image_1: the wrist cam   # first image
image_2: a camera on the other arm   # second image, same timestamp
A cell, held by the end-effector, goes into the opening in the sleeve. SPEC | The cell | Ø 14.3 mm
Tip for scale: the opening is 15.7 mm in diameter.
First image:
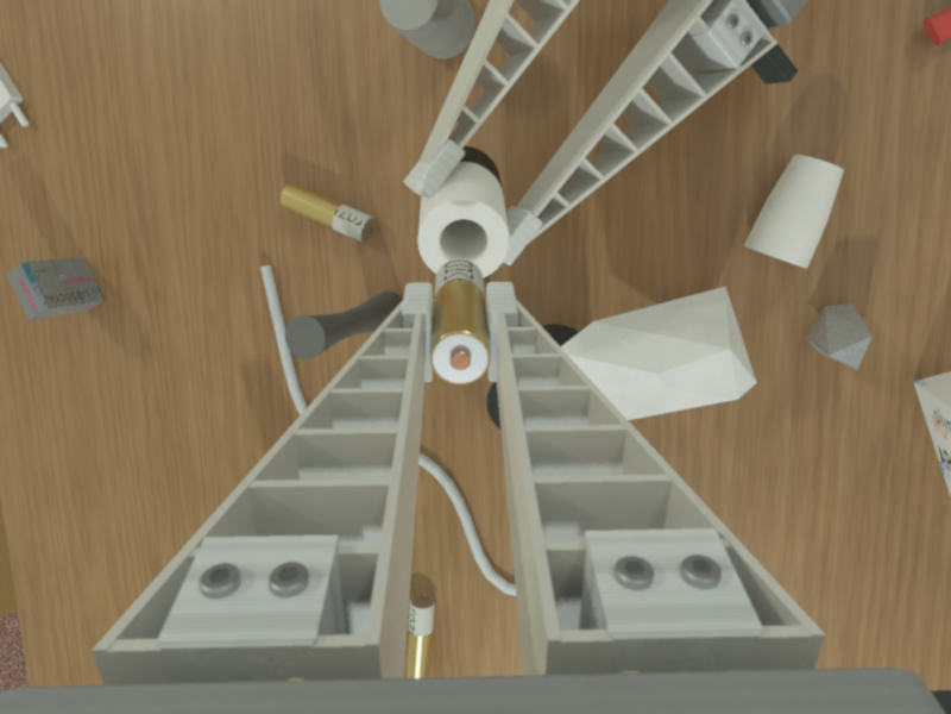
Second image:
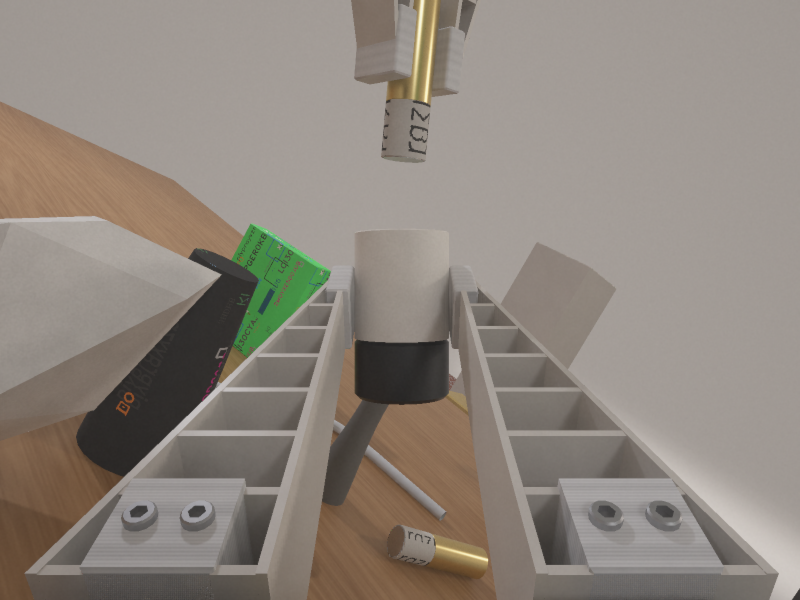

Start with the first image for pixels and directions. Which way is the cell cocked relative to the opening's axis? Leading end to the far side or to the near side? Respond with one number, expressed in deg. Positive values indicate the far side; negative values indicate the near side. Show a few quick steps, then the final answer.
If it were straight, the cell would be seen about 29° from end-on
It's seen about 22° from end-on
Its tail end leans 29 - 22 = 7° to the near side, so its leading end points to the far side
So: +7
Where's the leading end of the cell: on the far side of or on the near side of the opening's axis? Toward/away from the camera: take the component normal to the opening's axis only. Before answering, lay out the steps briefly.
The first image: leading end at [459, 280], opening at [463, 242]
The second image: leading end at [403, 159], opening at [401, 232]
Let g be the gap along the axis, d the offset away from the first image's camera, and s the offset to the right in the first image
s ≈ -1.7 mm
In the first image it looks 11.3 mm out along the axis: 0.44 g + 0.9 d + 0.01 s = 11.3
In the second image it looks 23.1 mm out along the axis: 1.0 g - 0.06 d + 0.06 s = 23.1
Solving: g = 23.3 mm, d = 1.2 mm
So: Far side
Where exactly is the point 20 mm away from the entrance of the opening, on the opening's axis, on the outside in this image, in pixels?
[464, 271]
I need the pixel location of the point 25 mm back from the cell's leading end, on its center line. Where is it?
[459, 315]
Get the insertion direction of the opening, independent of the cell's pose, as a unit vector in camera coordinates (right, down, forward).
[-0.03, -0.57, 0.82]
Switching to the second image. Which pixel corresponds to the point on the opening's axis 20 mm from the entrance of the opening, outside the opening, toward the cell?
[401, 169]
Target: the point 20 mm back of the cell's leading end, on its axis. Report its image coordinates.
[409, 95]
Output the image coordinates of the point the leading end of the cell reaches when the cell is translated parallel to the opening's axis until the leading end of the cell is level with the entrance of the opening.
[403, 233]
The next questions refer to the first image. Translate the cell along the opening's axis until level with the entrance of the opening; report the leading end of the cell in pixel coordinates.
[458, 245]
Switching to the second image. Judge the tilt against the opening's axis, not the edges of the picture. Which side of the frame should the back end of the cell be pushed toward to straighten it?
Left
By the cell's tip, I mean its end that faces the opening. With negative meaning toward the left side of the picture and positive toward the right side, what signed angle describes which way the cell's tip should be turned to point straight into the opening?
+5°
